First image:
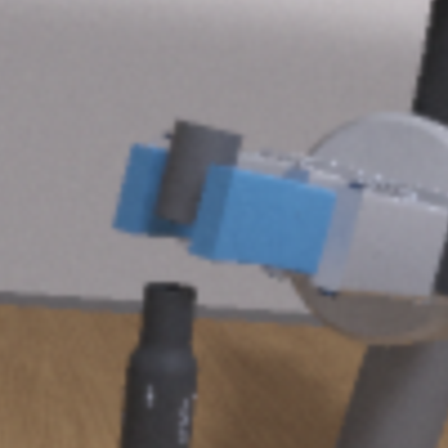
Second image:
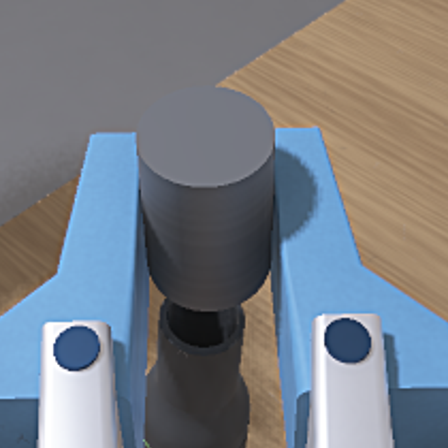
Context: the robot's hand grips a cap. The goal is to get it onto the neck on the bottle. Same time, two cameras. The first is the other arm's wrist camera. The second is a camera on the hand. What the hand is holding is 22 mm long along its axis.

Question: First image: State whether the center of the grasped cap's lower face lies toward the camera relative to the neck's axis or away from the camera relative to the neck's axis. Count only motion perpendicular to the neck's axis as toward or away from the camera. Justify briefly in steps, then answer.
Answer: The first image: leading end at (186, 221), neck at (171, 286)
The second image: leading end at (209, 257), neck at (202, 316)
Let g be the gap along the axis, d the offset away from the first image's camera, and s the offset to the right in the first image
s ≈ 1.9 mm
In the first image it looks 15.3 mm out along the axis: 0.98 g + 0.18 d = 15.3
In the second image it looks 7.1 mm out along the axis: 0.63 g - 0.58 d - 0.51 s = 7.1
Solving: g = 15.1 mm, d = 2.5 mm
Final answer: Away
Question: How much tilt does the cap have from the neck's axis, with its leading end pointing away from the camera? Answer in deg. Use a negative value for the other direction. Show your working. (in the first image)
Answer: If it were straight, the cap would be seen about 83° from end-on
It's seen about 85° from end-on
Its rear end leans 85 - 83 = 2° away from the camera, so its leading end points toward the camera
Final answer: -2
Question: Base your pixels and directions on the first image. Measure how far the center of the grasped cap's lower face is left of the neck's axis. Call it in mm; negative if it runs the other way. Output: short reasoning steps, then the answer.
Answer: Leading end at (186, 221), neck at (171, 286)
Gap along the axis ≈ 15.1 mm
Pushed straight on, it lands at (179, 285)
Its miss has a component of 8.1 px right
Scale that way ≈ 4.31 px/mm
Offset = 8.1 / 4.31 = 1.9 mm
Final answer: -1.9
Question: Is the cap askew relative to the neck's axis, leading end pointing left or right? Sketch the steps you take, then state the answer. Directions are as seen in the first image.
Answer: Leading end at (186, 221)
20 mm back along its center line: (207, 137)
If it were straight, that would be at (197, 135)
The difference has a component of 10.6 px right
At about 4.36 px/mm, that's 10.6 / 4.36 = 2.4 mm
Its rear end leans asin(2.4 / 20) = 7° that way, so its leading end points left
Final answer: Left
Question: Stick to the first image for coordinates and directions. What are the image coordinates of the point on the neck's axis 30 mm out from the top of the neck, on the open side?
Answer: (186, 157)
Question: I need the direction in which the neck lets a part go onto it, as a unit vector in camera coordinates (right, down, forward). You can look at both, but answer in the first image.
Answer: [-0.13, 0.97, 0.19]
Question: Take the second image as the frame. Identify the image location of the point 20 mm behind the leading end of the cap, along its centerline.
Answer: (205, 148)
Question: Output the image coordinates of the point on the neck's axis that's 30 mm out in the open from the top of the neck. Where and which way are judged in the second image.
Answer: (216, 152)
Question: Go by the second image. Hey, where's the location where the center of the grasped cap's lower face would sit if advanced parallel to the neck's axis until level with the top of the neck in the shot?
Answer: (202, 335)
